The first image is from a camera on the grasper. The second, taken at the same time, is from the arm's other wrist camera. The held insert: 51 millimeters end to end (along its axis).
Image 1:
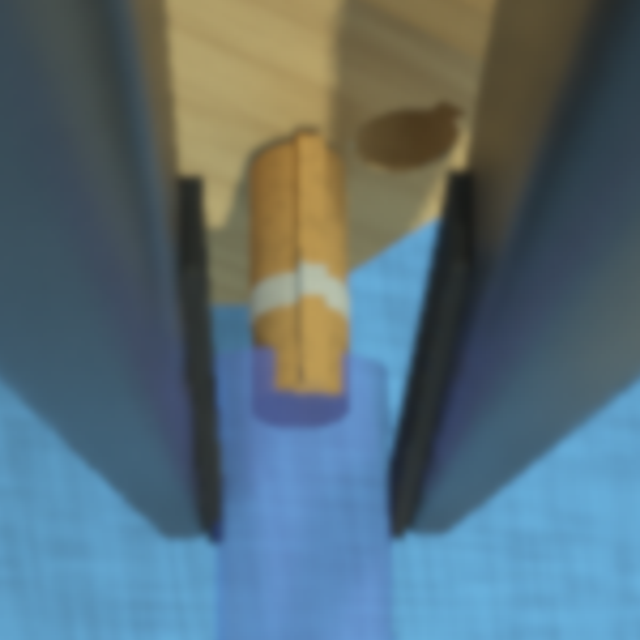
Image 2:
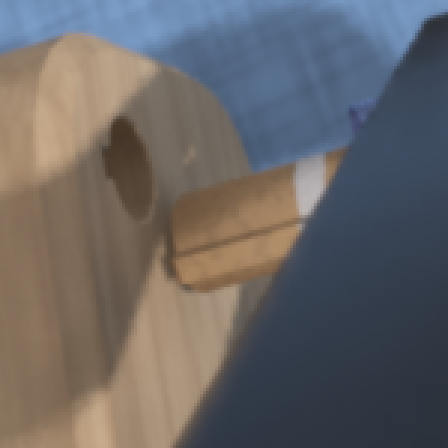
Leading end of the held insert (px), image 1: (297, 170)
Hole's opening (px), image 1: (406, 141)
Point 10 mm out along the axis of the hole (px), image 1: (410, 286)
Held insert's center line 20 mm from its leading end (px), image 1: (302, 455)
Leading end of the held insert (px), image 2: (190, 244)
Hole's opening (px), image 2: (133, 168)
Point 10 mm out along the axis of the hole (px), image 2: (272, 125)
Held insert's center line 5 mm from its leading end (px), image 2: (258, 224)
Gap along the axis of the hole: 1 mm
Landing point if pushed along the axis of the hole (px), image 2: (177, 248)
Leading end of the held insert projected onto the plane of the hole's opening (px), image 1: (296, 156)
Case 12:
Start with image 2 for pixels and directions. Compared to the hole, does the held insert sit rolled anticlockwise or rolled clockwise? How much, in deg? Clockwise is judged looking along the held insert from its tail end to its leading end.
Anticlockwise, 26.9°
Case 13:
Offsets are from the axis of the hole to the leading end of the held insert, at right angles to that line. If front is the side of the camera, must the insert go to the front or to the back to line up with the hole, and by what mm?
To the front, 5 mm.
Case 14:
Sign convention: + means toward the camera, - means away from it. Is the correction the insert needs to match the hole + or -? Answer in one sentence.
The correction is +.
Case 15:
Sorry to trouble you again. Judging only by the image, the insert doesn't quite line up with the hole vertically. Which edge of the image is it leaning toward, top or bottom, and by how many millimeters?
Bottom, 6 mm
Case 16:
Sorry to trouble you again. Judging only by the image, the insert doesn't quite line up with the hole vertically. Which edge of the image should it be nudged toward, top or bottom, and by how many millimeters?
Top, 6 mm
